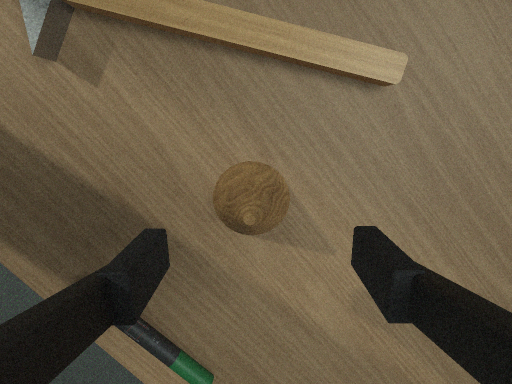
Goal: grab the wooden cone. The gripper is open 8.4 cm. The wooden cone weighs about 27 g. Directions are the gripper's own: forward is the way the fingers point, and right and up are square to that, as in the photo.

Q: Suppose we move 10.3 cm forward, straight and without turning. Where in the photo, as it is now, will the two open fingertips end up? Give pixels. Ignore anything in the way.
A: [207, 191] and [310, 190]

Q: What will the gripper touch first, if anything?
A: The table

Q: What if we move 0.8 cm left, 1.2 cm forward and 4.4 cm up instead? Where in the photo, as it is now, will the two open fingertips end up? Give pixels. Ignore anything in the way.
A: [150, 150] and [333, 147]

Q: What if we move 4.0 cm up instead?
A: [159, 161] and [359, 159]

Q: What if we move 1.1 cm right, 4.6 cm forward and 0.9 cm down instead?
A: [209, 228] and [343, 226]

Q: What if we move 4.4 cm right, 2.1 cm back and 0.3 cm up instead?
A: [264, 265] and [487, 263]
